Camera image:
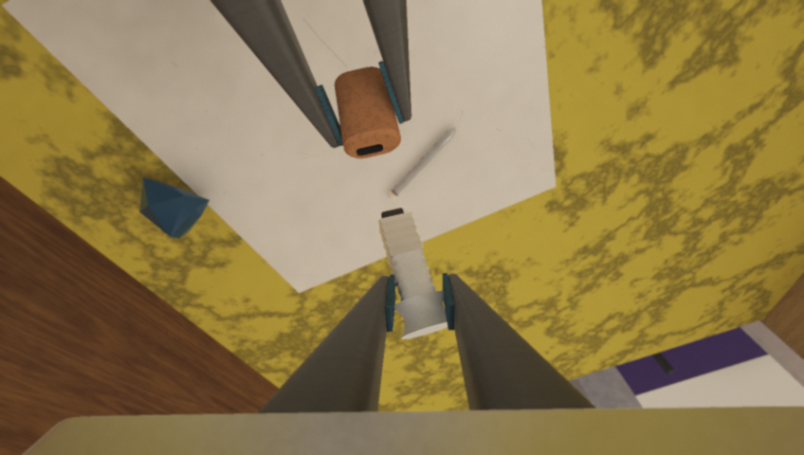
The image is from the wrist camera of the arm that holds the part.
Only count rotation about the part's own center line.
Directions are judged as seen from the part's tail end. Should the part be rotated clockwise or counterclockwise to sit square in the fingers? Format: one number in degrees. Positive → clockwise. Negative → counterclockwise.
-6
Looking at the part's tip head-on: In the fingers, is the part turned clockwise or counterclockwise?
Counterclockwise
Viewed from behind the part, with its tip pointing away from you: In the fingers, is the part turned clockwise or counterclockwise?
Clockwise
